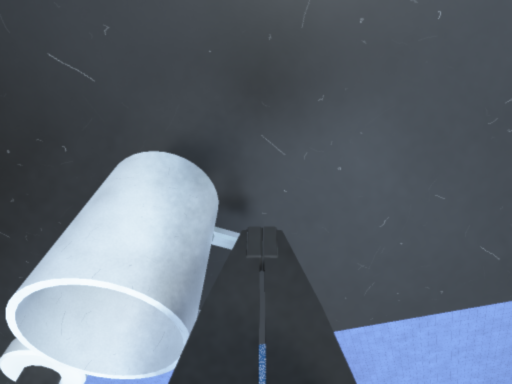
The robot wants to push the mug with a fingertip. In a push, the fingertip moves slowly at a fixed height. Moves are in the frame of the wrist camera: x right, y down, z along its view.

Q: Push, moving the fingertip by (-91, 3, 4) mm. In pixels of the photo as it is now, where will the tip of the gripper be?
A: (62, 239)

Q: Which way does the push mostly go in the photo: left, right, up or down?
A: left

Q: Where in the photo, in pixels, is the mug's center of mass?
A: (154, 246)

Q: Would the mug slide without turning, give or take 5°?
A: No.
